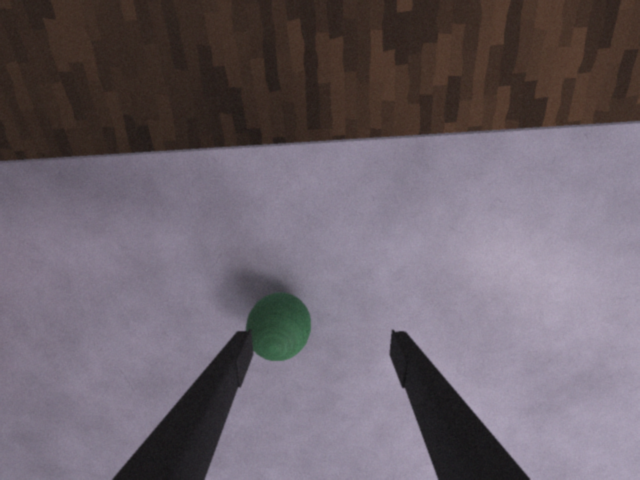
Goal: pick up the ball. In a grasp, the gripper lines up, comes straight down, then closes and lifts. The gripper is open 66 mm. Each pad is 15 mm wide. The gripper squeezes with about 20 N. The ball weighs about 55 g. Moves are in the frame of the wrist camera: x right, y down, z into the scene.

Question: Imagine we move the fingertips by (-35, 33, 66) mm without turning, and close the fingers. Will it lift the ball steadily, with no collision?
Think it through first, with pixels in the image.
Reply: Open fingertips: (232, 345) and (317, 345)
Their height above the table: 53 mm
Way in: clear.
The fingers overlap it by 3 mm from their tips.
They meet a corner or a slope.
That's too steep for friction to hold.
Answer: No

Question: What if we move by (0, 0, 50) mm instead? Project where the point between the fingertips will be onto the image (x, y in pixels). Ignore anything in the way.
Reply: (320, 309)

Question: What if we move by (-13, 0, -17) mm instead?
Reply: (289, 360)

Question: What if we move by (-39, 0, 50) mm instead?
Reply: (265, 309)

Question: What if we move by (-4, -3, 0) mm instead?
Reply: (312, 335)

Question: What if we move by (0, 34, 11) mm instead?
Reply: (321, 396)

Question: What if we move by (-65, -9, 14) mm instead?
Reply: (201, 314)

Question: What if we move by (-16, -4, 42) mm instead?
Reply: (297, 307)

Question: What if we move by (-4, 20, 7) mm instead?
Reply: (314, 373)
